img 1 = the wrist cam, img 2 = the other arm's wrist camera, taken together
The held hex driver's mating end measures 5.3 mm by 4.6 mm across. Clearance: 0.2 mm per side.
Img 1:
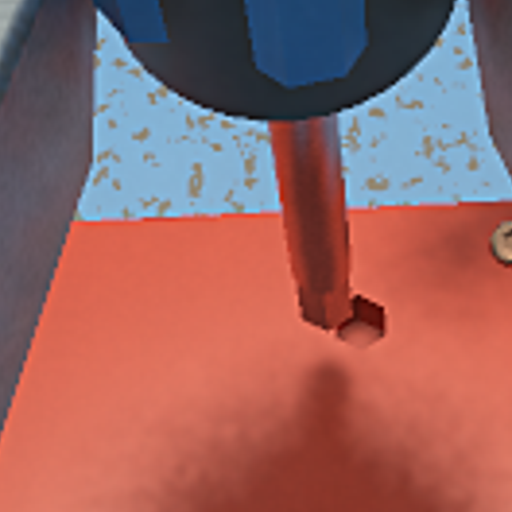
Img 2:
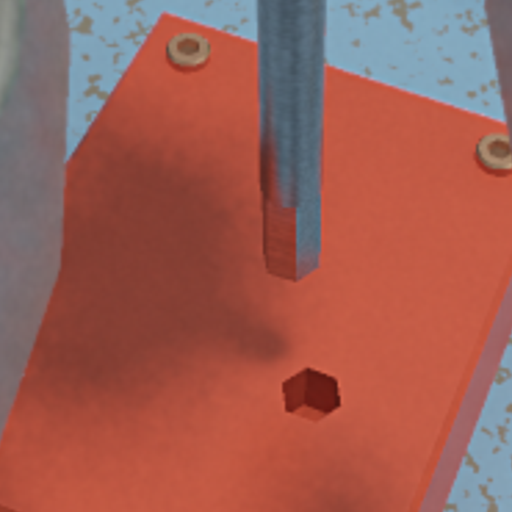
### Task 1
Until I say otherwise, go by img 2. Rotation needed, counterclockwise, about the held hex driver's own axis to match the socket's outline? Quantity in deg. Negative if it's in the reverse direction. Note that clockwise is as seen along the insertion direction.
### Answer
-1

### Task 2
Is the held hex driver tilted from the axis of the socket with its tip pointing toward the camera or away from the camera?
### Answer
Toward

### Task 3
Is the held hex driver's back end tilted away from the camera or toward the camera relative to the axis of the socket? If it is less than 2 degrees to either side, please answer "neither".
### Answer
Away

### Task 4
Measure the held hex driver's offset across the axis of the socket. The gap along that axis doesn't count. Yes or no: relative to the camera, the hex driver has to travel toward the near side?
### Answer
Yes
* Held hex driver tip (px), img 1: [326, 304]
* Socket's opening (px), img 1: [359, 322]
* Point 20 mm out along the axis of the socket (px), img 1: [359, 235]
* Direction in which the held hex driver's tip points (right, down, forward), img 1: [0.07, 0.55, 0.83]
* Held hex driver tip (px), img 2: [291, 260]
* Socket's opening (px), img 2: [311, 394]
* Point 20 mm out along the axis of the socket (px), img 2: [321, 261]
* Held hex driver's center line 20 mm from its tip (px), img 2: [291, 99]
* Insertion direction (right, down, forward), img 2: [-0.03, 0.71, 0.70]
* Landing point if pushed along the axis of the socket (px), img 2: [286, 351]
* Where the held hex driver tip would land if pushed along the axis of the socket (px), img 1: [328, 361]
